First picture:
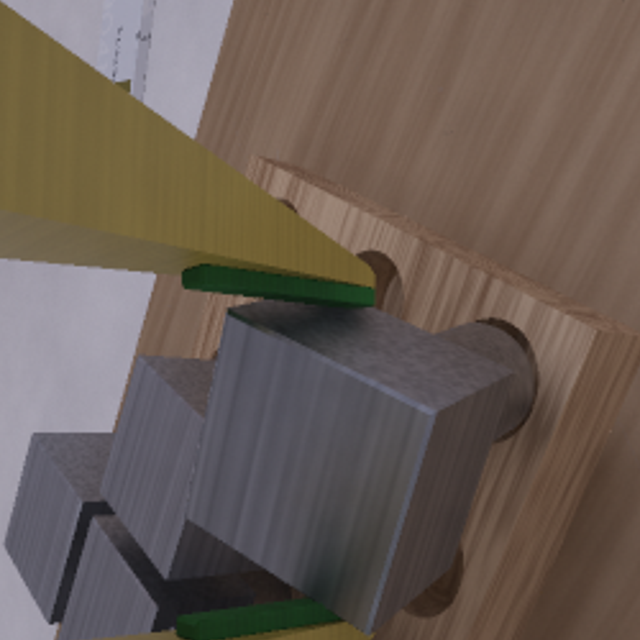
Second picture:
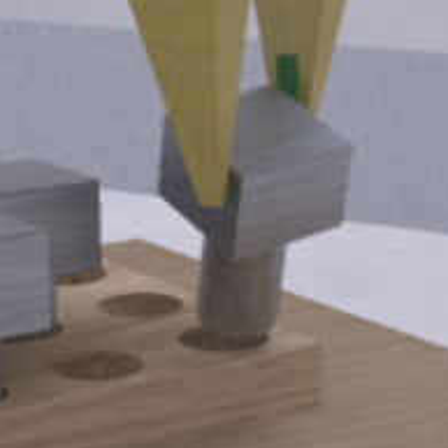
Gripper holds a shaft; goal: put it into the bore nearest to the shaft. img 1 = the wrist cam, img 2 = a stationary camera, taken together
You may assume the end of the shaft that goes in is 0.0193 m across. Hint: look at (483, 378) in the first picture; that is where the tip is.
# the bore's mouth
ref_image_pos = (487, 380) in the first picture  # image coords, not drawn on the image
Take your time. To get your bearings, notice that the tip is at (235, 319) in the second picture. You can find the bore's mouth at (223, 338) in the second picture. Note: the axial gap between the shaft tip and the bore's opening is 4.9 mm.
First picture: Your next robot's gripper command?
Tilt the shaft's rear end 14° up in the image and 16° away from the camera, pivoting on its tip. Shift the shaft 3 mm away from the camera. Then guide it straight in.
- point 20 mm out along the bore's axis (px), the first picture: (404, 375)
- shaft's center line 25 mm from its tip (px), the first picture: (409, 414)
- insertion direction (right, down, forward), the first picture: [0.74, 0.07, 0.67]
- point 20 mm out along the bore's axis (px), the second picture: (222, 255)
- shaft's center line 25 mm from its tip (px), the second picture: (246, 231)
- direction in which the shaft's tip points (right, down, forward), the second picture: [-0.06, 0.83, 0.56]
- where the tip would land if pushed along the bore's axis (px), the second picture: (236, 339)
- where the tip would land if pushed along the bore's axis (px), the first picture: (502, 379)
